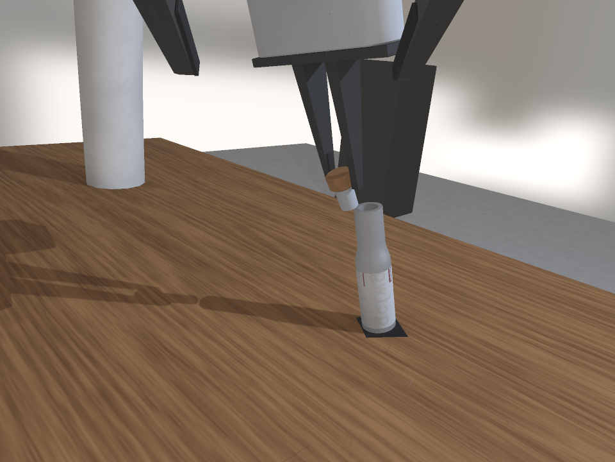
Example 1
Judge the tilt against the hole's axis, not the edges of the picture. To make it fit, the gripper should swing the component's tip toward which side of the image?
Left

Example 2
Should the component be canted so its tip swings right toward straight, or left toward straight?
Left

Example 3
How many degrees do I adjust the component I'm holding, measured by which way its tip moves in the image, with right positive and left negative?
-11°

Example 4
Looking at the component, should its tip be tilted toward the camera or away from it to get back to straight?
toward

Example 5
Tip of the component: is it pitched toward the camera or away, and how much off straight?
Away, 9°

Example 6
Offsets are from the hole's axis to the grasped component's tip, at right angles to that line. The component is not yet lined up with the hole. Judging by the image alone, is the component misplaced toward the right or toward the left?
Toward the left

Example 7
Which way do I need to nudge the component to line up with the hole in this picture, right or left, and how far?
Right, 12.5 mm
